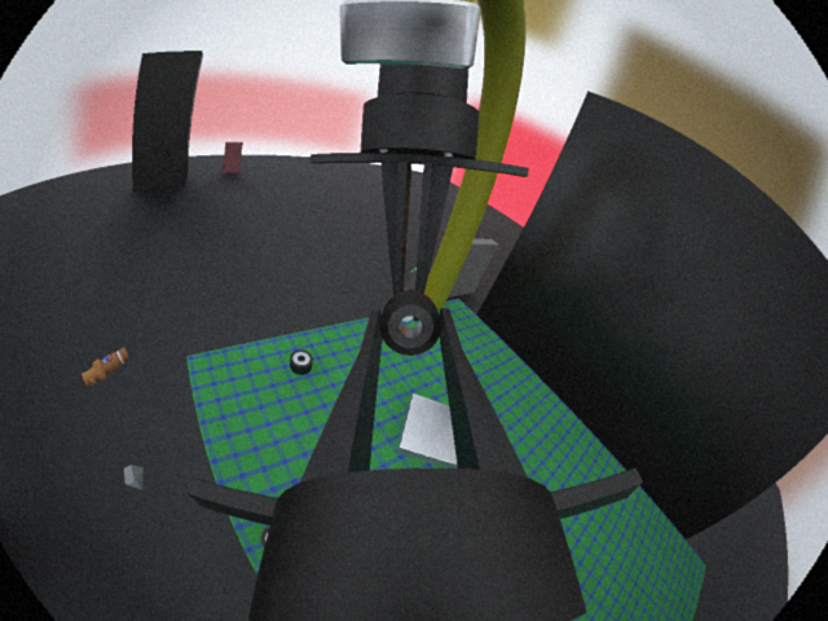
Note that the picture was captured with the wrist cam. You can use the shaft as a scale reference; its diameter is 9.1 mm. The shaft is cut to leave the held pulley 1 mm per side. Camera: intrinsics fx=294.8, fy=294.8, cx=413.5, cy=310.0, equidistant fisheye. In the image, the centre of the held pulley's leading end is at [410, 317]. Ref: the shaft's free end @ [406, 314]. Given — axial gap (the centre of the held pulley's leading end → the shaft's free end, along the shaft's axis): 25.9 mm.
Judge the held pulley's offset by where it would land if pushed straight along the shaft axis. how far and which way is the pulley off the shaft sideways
3 mm right
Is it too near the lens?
Yes
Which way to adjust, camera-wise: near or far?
Far.
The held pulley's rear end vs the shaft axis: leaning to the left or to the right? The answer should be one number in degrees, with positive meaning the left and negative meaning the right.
-3
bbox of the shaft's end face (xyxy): [398, 307, 413, 321]
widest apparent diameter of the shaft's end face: 14 px
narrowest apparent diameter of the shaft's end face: 13 px
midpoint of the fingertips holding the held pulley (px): [410, 319]
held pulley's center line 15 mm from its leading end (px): [410, 325]
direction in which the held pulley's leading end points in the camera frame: [-0.02, -0.24, 0.97]
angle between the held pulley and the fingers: 14°
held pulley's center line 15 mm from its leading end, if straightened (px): [408, 327]
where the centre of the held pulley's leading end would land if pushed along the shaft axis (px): [413, 304]
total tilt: 5°
